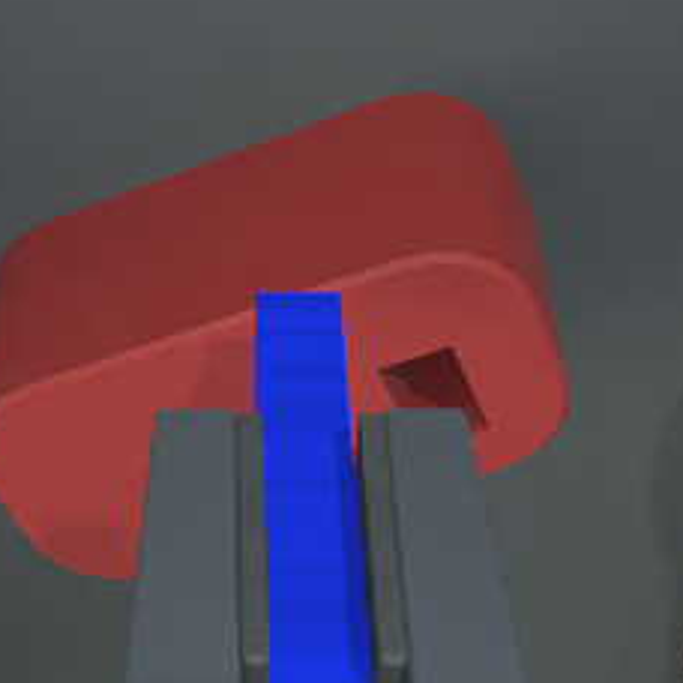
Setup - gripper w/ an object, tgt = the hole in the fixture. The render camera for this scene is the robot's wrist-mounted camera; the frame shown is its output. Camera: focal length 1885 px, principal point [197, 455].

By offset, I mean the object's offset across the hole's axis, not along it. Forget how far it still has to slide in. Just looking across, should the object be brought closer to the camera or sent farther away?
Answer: farther away
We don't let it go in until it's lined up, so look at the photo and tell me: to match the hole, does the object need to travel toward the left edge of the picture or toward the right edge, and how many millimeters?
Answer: Toward the right edge, 11.0 mm
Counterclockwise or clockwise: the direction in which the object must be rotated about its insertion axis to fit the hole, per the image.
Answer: counterclockwise
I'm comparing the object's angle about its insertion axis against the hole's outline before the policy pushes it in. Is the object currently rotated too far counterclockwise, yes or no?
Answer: No.
